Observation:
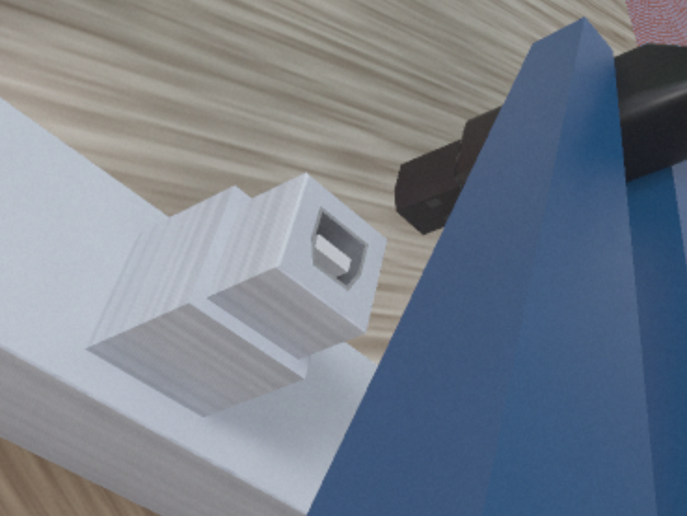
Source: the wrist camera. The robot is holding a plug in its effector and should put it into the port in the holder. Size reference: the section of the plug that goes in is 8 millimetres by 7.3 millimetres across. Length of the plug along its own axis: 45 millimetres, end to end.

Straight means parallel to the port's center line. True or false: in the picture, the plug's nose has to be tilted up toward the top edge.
False
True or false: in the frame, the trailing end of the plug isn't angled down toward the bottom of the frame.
False
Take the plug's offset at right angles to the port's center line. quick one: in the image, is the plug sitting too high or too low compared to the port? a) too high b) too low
a
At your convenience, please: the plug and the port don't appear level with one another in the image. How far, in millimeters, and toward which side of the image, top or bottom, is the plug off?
Toward the top, 1.9 mm
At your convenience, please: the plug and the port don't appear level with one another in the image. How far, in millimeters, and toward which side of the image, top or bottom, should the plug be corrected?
Toward the bottom, 1.9 mm
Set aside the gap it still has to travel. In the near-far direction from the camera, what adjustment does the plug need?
Move it nearer the camera.
